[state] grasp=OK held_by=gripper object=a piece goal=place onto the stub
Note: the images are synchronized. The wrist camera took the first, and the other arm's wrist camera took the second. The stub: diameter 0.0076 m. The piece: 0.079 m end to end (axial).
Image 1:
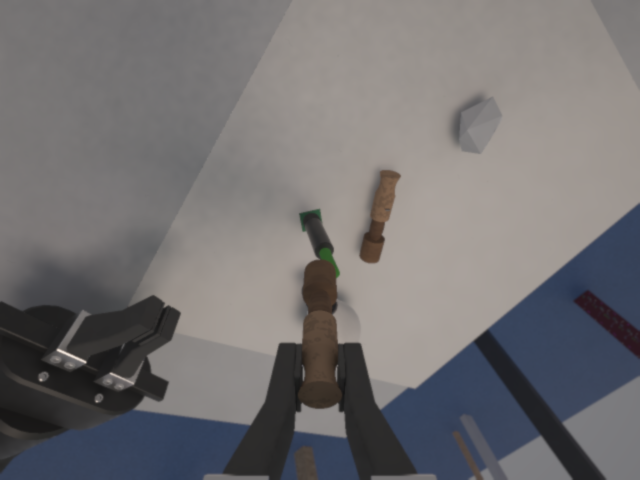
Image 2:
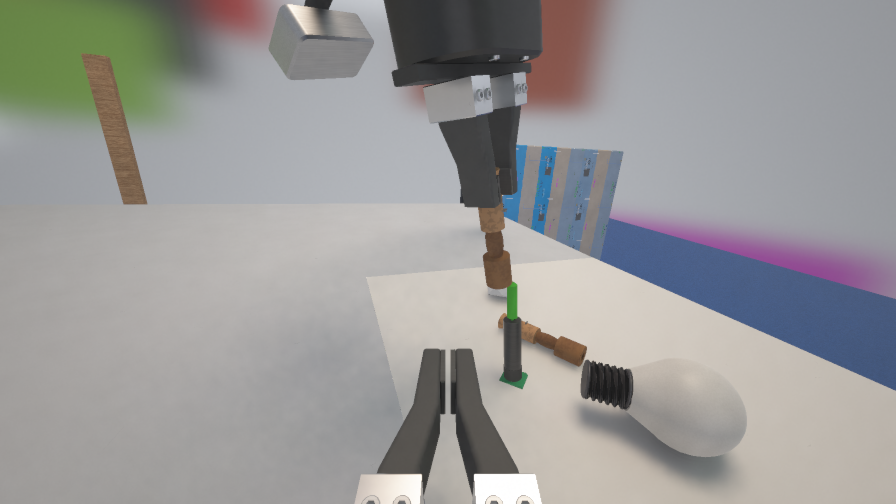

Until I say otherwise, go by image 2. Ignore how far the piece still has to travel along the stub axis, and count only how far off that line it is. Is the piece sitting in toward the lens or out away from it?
in
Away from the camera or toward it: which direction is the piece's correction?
Away from the camera.
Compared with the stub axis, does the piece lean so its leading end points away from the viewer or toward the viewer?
Away
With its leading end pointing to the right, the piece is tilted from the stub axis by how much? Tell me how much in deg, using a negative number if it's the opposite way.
4.4
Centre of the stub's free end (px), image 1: [334, 275]
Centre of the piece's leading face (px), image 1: [319, 272]
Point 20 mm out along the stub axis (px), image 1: [343, 296]
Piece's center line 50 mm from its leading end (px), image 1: [319, 337]
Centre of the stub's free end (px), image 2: [512, 282]
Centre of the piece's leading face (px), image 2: [499, 282]
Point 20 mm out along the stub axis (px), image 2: [511, 255]
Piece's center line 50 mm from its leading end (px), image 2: [491, 215]
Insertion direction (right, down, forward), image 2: [0.06, 0.96, 0.26]
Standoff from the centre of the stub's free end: 2 mm
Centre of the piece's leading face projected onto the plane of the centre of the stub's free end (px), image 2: [499, 285]
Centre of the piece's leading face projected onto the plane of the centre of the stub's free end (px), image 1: [319, 270]
